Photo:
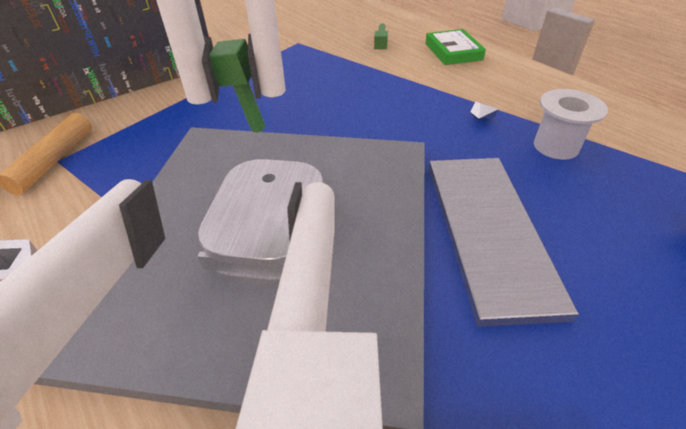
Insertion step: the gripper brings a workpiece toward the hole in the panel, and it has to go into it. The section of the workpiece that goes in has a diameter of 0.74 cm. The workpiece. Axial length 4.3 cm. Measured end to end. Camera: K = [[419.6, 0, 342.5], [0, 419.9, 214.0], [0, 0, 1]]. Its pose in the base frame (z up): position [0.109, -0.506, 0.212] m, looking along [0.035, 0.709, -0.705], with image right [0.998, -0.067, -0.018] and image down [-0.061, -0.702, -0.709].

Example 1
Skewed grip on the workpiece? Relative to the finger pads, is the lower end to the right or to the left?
Right

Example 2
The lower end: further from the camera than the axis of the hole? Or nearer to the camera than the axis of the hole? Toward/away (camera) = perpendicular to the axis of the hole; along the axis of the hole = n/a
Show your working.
Lower end at (259, 129), hole at (268, 178)
Gap along the axis ≈ 35.5 mm
Pushed straight in, it lands at (269, 184)
Its miss has a component of 6.4 px nearer to the camera
Scale that way ≈ 1.14 px/mm
Offset = 6.4 / 1.14 = 5.6 mm
So: Nearer

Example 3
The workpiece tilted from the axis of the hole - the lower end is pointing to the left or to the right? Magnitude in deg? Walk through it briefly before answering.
Lower end at (259, 129)
30 mm back along its center line: (237, 74)
If it were straight, that would be at (248, 71)
The difference has a component of 11.4 px to the left
At about 2.3 px/mm, that's 11.4 / 2.3 = 5.0 mm
Its top leans asin(5.0 / 30) = 10° that way, so its lower end points to the right
So: Right, 10°

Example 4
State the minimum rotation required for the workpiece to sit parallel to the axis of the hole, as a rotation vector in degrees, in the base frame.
[-3, 9, 0]

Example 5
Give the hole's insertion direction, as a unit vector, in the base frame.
[0.00, 0.00, -1.00]

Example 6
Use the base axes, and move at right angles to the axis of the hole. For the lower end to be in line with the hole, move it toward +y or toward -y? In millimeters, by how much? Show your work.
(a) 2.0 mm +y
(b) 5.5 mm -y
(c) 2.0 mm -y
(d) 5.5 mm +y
Move to the right ≈ 0.3 mm, along [0.98, 0.17, 0.00]
Move further from the camera ≈ 5.6 mm, along [-0.17, 0.98, 0.00]
y: 0.3 × 0.17 + 5.6 × 0.98 = 5.5 mm
So: d

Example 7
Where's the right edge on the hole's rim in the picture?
(275, 176)

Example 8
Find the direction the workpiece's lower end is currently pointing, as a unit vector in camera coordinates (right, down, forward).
[0.17, 0.66, 0.74]

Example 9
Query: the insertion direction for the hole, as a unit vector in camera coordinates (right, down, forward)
[0.02, 0.71, 0.70]
